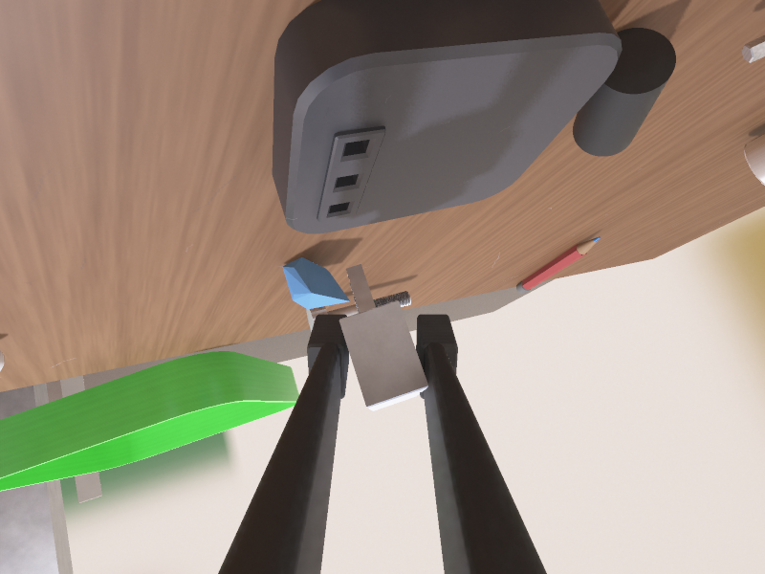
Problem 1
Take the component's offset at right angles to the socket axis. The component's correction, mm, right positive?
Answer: 5.5 mm
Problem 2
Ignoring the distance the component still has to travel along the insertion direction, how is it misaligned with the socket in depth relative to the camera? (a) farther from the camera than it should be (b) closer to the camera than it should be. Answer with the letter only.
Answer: a
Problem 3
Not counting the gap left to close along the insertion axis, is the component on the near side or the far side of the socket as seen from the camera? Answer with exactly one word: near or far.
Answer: far
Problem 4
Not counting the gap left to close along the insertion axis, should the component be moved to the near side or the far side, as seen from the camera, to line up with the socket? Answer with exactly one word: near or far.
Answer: near
